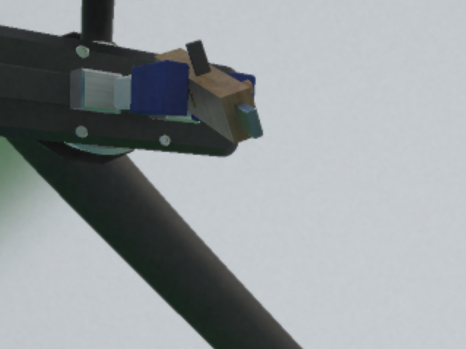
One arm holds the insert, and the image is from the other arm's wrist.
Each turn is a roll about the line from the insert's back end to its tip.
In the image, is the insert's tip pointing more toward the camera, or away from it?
Toward

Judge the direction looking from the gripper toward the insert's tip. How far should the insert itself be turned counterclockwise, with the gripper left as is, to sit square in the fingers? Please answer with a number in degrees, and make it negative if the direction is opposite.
26
